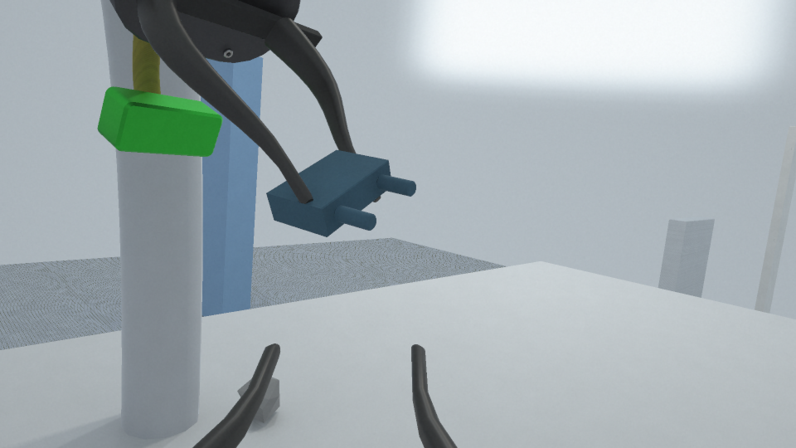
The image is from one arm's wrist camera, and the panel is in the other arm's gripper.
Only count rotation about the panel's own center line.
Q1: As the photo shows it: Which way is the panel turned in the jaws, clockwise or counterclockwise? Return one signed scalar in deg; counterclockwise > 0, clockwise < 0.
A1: +27
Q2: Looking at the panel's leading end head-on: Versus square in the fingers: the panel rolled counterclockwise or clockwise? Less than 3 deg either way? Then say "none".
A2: counterclockwise
